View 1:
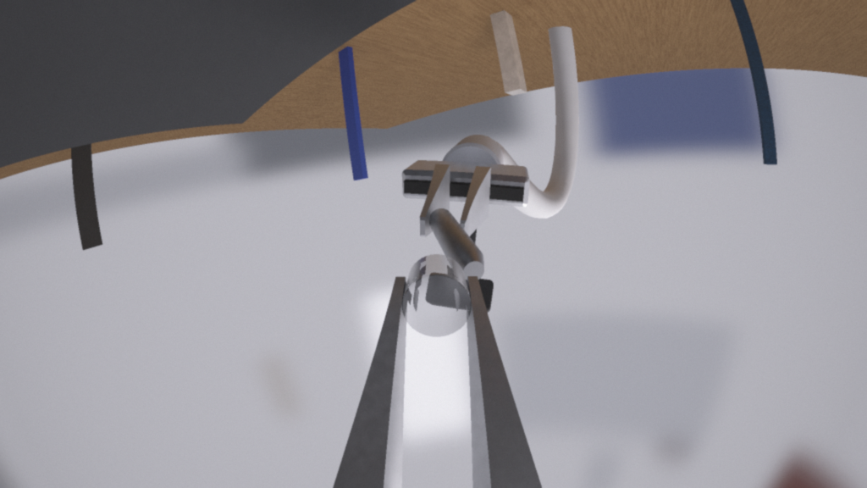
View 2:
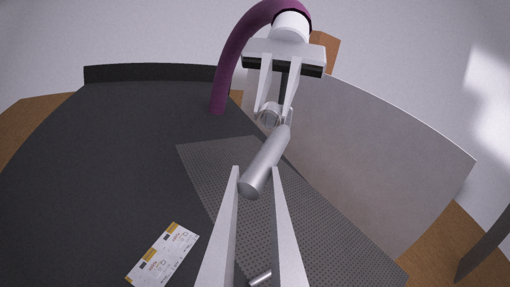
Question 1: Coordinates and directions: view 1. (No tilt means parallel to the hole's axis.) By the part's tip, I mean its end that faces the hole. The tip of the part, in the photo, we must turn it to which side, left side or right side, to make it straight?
left

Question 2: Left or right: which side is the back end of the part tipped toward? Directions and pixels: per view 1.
Left

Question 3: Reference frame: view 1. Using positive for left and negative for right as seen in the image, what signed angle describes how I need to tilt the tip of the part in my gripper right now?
9°

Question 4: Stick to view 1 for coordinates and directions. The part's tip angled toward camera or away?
away

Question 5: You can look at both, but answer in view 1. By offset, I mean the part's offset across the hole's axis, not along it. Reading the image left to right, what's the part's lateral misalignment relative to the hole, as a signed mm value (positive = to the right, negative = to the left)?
+16 mm

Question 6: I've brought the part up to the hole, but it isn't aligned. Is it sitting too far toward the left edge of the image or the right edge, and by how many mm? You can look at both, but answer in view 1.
The right edge, 16 mm

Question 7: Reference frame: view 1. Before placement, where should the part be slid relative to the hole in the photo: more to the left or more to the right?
It should be slid more to the left.
